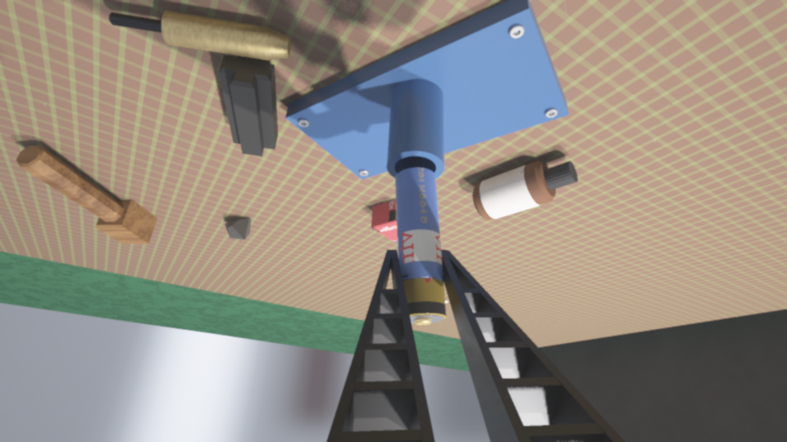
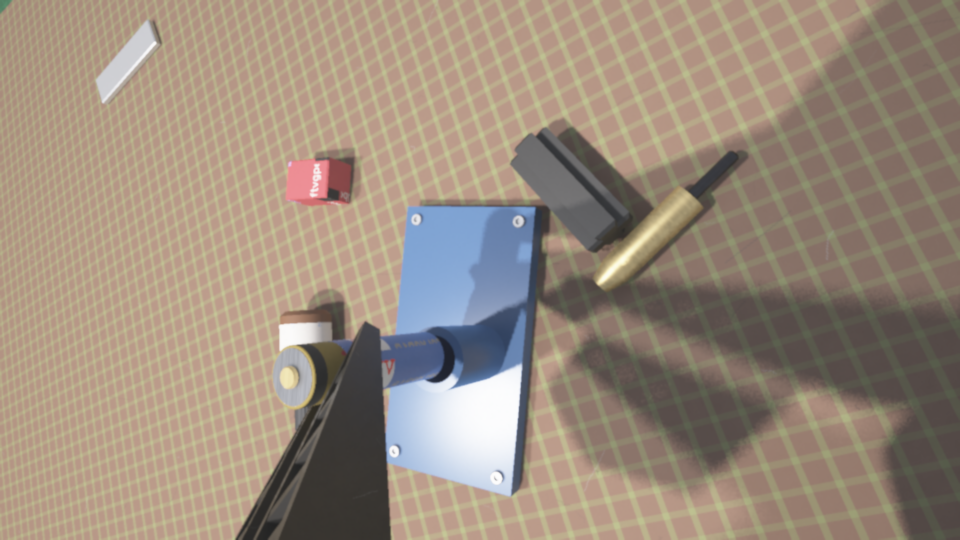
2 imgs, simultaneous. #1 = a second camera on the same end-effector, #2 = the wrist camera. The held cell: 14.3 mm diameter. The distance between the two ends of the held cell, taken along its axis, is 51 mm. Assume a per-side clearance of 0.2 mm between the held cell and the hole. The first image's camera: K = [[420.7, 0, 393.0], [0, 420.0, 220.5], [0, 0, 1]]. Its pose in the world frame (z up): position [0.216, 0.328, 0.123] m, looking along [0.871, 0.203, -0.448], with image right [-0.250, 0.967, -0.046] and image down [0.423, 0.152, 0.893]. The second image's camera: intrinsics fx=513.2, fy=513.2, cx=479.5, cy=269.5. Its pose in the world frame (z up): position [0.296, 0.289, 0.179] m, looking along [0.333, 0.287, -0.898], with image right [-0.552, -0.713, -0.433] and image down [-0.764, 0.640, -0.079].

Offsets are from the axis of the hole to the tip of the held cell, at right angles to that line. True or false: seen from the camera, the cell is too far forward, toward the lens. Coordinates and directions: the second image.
False
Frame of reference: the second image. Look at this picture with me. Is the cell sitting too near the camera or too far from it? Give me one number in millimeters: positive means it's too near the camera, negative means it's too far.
-2 mm
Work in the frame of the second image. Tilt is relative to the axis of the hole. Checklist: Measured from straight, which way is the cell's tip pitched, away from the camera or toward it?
The tip is pitched 5° toward the camera.
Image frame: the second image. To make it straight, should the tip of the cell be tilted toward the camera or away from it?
The tip should be tilted 5° away from the camera.
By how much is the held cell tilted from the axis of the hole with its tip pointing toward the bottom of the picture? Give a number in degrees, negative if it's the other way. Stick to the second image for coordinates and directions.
-1
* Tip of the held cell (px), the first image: (415, 177)
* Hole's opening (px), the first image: (415, 168)
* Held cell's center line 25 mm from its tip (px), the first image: (418, 243)
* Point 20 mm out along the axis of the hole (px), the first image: (413, 218)
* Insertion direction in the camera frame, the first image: [0.05, -0.89, 0.45]
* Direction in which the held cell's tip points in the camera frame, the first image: [-0.03, -0.91, 0.41]
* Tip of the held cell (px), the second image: (425, 355)
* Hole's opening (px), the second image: (434, 359)
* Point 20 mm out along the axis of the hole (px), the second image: (396, 364)
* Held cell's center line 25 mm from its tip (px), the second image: (369, 364)
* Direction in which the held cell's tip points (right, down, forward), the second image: [0.50, 0.05, 0.86]
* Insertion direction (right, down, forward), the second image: [0.43, 0.08, 0.90]
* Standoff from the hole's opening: 2 mm
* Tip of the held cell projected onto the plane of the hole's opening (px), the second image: (429, 354)
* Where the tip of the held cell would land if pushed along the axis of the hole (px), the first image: (415, 171)
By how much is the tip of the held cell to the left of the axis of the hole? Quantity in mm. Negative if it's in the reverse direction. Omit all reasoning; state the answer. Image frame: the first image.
0
